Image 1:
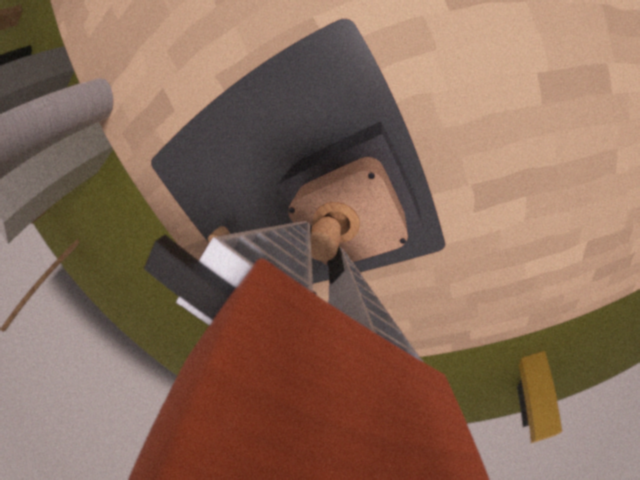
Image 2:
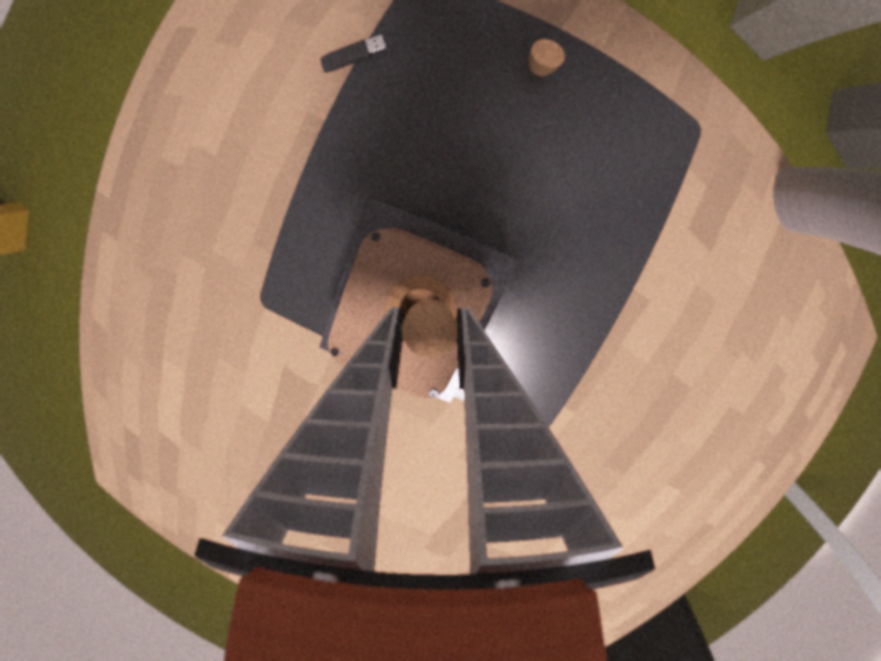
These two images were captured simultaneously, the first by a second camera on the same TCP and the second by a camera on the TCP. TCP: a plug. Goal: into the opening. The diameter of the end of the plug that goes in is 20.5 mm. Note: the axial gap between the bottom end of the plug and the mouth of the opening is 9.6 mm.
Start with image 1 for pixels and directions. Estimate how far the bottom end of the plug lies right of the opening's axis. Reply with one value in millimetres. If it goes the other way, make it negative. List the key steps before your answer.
Leading end at (328, 227), opening at (336, 223)
Gap along the axis ≈ 9.6 mm
Pushed straight in, it lands at (331, 219)
Its miss has a component of 5.9 px left
Scale that way ≈ 1.41 px/mm
Offset = 5.9 / 1.41 = 4.2 mm
Answer: -4.2
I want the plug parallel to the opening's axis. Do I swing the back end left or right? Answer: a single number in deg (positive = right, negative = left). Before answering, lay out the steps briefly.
Leading end at (328, 227)
20 mm back along its center line: (320, 244)
If it were straight, that would be at (323, 245)
The difference has a component of 2.7 px left
At about 1.62 px/mm, that's 2.7 / 1.62 = 1.7 mm
Its back end leans asin(1.7 / 20) = 5° that way, so its leading end points right
Answer: 5
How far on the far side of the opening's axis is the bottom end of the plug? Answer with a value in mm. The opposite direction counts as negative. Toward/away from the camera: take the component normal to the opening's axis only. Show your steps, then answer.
Image 1: leading end at (328, 227), opening at (336, 223)
Image 2: leading end at (429, 317), opening at (420, 311)
Let g be the gap along the axis, d the offset away from image 1's camera, and s the offset to the right in image 1
s ≈ -4.2 mm
In image 1 it looks 3.6 mm out along the axis: 0.57 g + 0.82 d + 0.02 s = 3.6
In image 2 it looks 1.2 mm out along the axis: 0.27 g - 0.68 d + 0.68 s = 1.2
Solving: g = 9.6 mm, d = -2.2 mm
Answer: -2.2
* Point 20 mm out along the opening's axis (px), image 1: (331, 240)
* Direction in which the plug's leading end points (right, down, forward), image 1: [0.28, -0.57, 0.77]
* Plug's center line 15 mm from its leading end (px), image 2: (429, 326)
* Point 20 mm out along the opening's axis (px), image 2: (416, 323)
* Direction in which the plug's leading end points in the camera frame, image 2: [-0.04, -0.28, 0.96]
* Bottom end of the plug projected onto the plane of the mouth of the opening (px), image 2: (430, 311)
